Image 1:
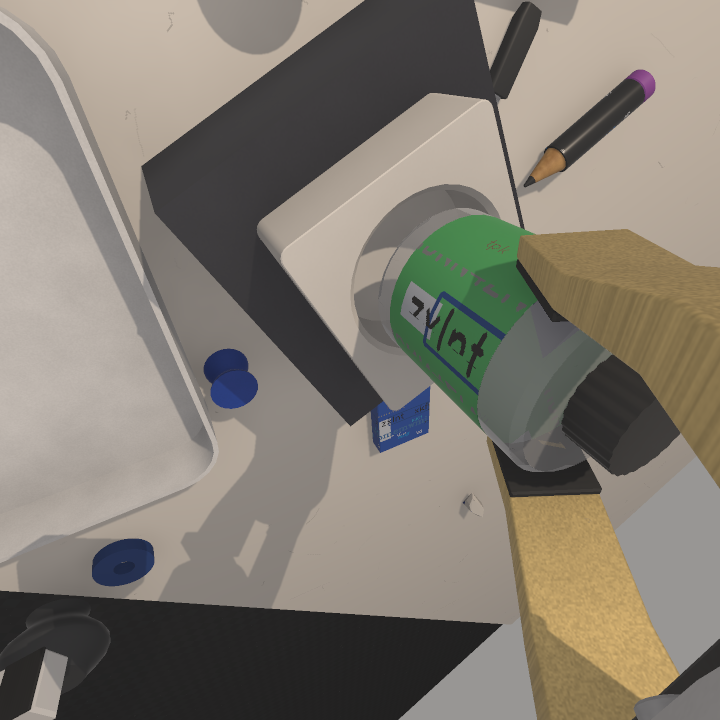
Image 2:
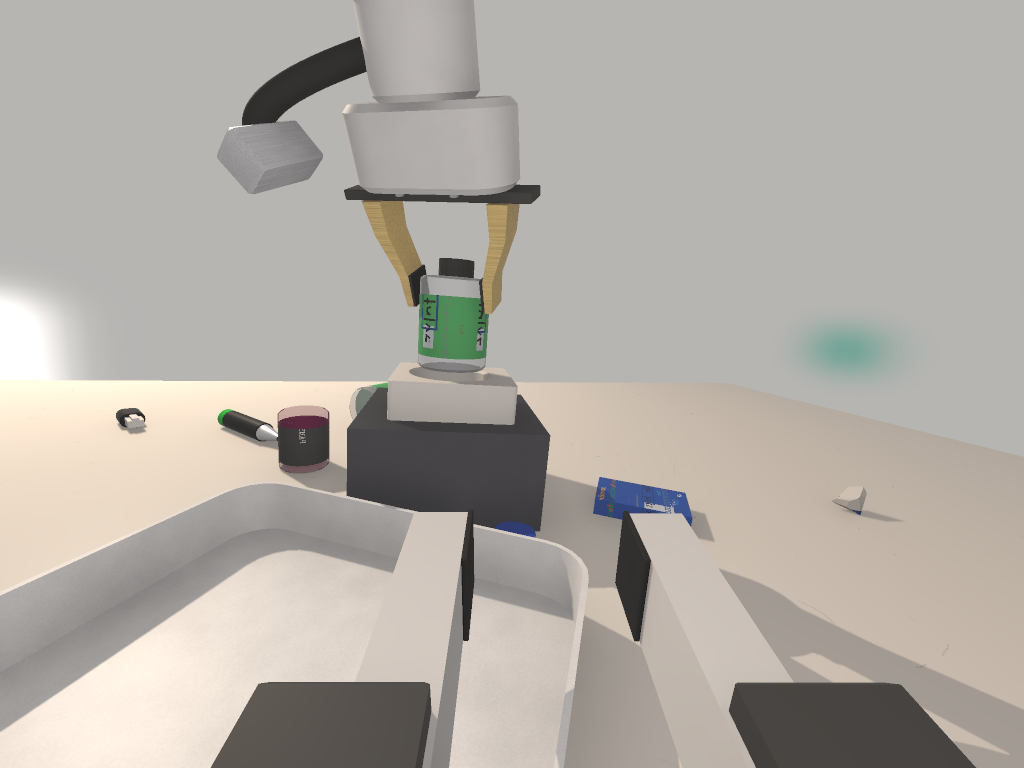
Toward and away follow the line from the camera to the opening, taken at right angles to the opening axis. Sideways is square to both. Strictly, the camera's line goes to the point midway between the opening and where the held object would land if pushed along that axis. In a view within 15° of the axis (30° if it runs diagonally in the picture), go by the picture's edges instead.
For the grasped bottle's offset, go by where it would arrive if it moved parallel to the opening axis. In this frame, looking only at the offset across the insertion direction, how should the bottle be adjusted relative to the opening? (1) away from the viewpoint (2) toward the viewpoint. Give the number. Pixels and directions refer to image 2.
2
